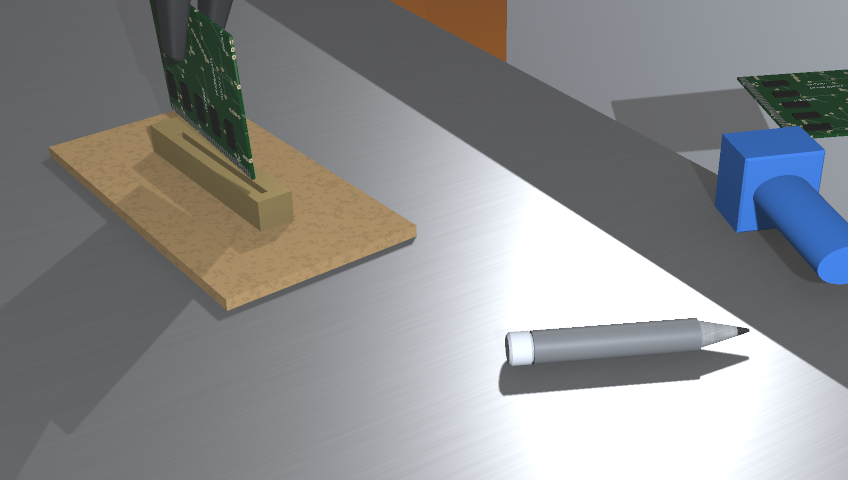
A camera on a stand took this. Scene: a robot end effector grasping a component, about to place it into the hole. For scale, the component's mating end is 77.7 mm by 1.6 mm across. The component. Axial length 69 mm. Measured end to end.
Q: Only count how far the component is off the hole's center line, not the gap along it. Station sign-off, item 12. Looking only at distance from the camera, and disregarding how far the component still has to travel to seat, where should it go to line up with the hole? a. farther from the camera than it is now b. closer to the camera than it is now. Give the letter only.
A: b
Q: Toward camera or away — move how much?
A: 5.5 mm toward the camera.
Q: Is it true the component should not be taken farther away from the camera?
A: Yes
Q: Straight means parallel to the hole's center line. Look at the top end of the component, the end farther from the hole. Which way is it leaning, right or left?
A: Left
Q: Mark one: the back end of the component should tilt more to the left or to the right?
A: right
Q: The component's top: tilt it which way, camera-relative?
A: Away from the camera.
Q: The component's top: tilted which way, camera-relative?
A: Toward the camera.
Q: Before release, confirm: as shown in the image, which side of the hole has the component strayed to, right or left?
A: Left
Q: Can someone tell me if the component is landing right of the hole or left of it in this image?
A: It's landing left of it.
